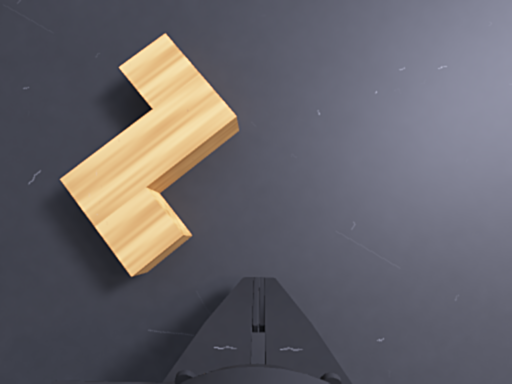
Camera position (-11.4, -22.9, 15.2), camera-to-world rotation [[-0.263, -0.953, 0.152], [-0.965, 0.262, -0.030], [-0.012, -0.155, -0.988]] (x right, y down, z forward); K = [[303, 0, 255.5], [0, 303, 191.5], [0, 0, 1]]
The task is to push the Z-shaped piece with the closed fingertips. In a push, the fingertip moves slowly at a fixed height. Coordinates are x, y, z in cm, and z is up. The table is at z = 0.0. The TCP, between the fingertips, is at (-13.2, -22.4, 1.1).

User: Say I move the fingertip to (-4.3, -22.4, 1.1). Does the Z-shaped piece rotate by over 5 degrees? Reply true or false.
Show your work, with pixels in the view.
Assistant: The push goes from (259, 280) to (212, 100).
In the view, it goes mostly up.
The center of mass is at (156, 153).
The push's line passes right of the center of mass.
Pushing up, right of the center of mass, turns it counterclockwise.
Answer: true

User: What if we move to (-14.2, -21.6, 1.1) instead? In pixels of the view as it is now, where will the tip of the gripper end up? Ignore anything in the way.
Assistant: (248, 308)

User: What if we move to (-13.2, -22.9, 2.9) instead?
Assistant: (273, 282)

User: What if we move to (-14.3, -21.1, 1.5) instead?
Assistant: (238, 316)
